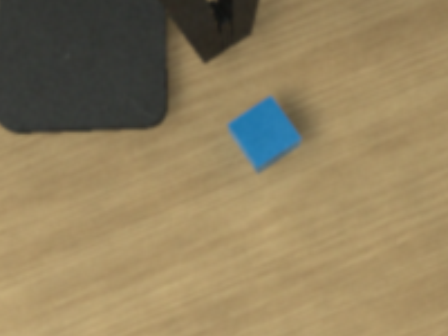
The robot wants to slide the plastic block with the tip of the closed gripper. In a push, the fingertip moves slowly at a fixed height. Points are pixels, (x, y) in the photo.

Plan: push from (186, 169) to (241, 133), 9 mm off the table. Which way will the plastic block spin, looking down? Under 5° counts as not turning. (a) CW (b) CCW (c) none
a

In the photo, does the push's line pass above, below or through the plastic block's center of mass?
Above it

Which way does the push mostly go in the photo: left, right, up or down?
right
